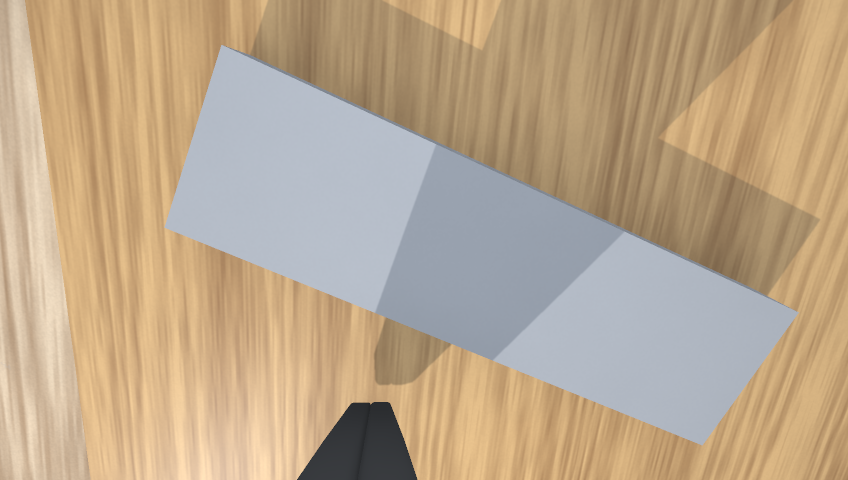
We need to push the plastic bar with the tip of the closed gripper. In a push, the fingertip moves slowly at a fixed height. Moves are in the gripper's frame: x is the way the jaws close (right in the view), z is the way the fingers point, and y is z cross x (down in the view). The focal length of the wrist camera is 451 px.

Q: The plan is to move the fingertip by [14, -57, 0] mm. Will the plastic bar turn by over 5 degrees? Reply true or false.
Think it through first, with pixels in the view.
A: The push goes from [371, 414] to [415, 228].
In the view, it goes mostly up.
The center of mass is at [488, 260].
The push's line passes left of the center of mass.
Pushing up, left of the center of mass, turns it clockwise.
Answer: true

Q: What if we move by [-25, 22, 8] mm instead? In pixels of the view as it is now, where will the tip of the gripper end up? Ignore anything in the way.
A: [301, 458]

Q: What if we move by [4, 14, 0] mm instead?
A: [387, 452]

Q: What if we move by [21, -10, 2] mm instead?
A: [442, 378]
